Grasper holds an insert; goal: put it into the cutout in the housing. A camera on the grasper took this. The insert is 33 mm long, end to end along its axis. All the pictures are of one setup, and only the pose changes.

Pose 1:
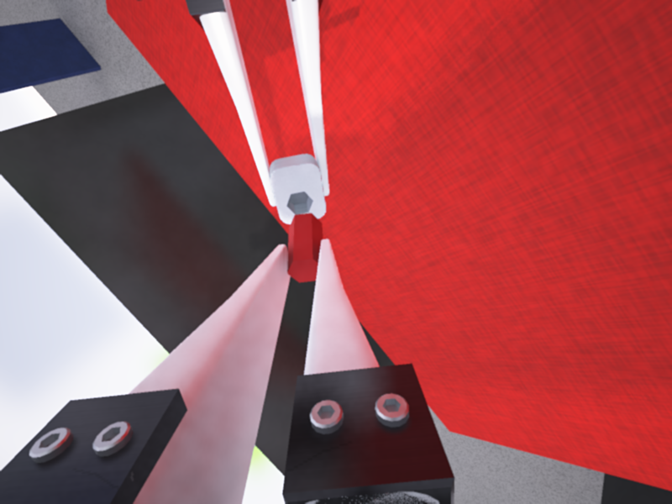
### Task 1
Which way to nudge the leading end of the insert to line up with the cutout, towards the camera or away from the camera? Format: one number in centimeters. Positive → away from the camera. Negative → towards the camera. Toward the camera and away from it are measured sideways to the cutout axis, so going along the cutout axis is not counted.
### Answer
0.84

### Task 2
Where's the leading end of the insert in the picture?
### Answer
[305, 225]

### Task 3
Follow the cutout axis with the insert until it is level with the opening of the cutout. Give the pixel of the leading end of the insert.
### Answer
[298, 191]

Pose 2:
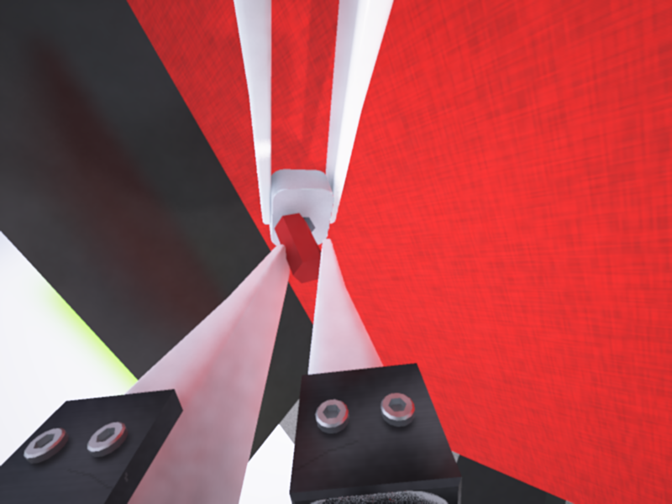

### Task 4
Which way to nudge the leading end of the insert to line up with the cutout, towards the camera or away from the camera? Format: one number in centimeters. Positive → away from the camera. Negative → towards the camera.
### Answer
0.54

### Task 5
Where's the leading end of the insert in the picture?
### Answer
[290, 225]

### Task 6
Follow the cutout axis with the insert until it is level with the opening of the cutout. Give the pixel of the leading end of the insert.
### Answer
[290, 222]

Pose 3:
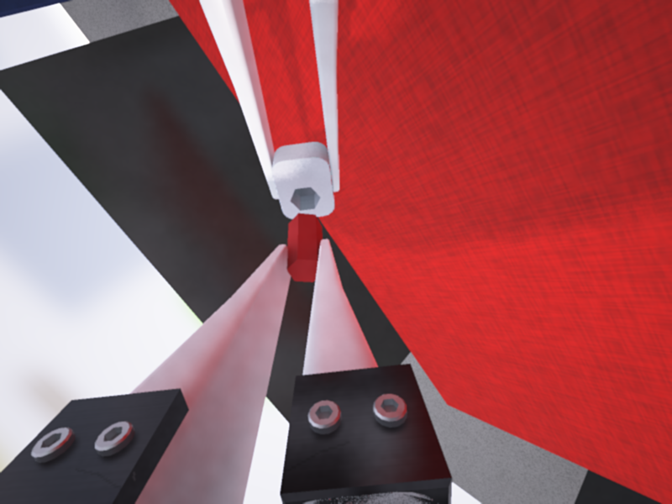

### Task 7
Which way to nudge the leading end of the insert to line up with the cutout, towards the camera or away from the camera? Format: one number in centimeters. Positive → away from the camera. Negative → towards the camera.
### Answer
0.00

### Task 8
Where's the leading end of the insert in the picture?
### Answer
[305, 225]

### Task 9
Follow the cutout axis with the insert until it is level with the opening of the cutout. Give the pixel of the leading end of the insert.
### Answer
[305, 199]

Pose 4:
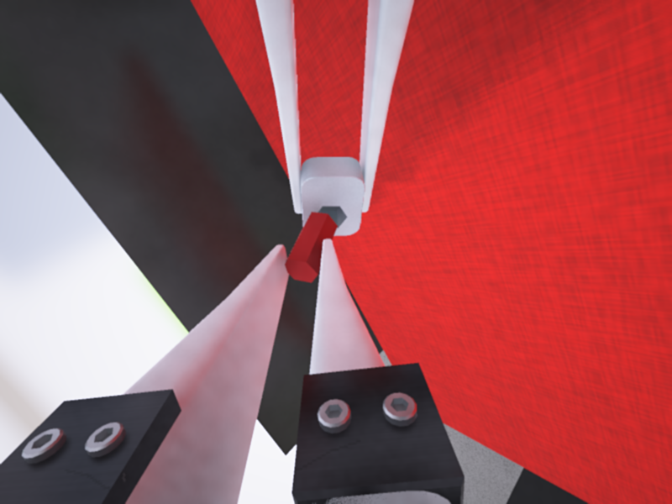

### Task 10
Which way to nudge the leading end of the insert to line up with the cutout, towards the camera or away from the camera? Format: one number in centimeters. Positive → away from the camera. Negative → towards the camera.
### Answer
-0.01

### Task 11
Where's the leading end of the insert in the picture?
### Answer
[321, 223]

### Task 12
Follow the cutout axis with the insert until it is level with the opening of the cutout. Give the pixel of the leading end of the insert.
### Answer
[321, 218]

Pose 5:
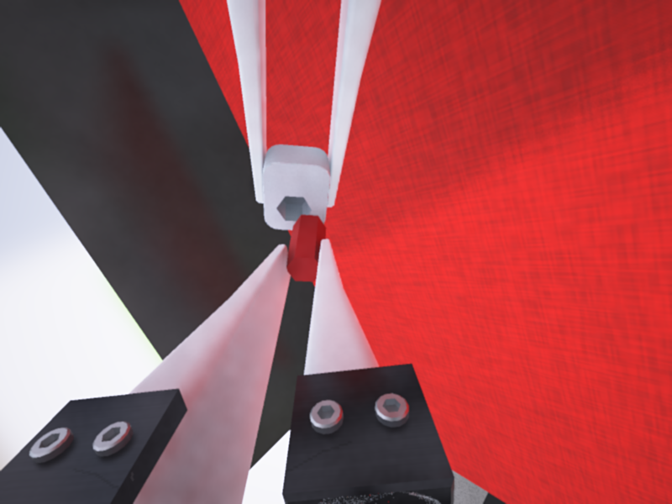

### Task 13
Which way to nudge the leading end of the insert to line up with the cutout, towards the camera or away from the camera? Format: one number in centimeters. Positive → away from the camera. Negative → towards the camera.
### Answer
-1.09

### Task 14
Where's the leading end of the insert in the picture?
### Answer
[309, 226]

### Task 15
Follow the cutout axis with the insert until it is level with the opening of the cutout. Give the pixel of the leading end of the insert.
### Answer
[309, 225]

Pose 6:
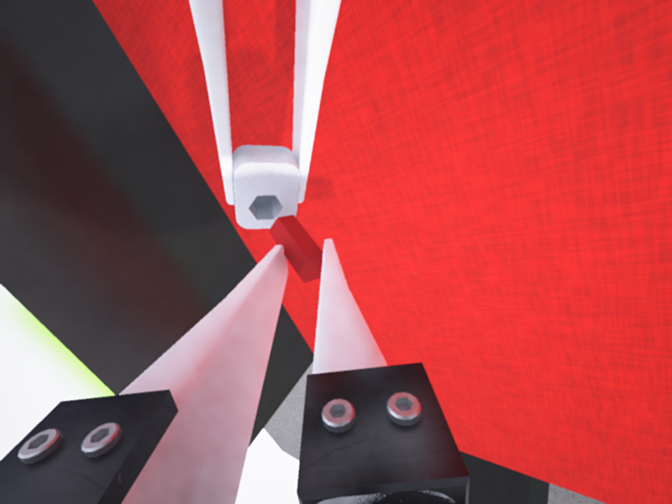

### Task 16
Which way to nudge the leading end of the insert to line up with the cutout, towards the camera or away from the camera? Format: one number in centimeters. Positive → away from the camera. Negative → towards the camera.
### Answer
-0.76

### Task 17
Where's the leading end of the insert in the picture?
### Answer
[284, 227]

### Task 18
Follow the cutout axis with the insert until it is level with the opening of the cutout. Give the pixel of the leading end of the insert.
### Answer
[281, 216]

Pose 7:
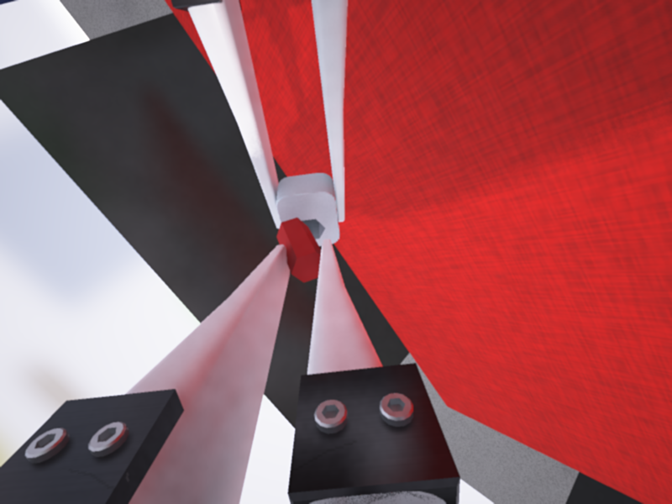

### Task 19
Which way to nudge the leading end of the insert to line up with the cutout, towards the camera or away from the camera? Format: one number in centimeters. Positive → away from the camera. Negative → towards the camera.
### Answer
0.64

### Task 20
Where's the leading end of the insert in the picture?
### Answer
[292, 231]

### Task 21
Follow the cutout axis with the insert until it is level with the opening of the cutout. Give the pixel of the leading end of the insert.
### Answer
[292, 221]

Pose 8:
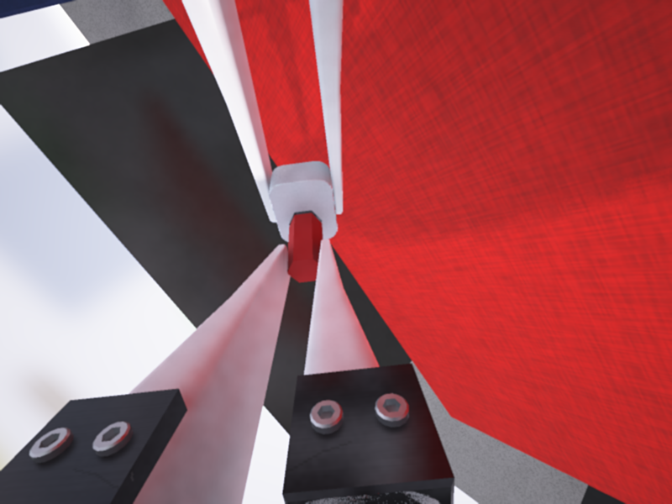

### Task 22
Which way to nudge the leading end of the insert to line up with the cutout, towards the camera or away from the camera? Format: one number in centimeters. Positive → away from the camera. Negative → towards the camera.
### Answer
0.00

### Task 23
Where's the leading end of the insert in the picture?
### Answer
[305, 225]

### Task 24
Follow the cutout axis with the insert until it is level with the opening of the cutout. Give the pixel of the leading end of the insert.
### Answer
[305, 222]
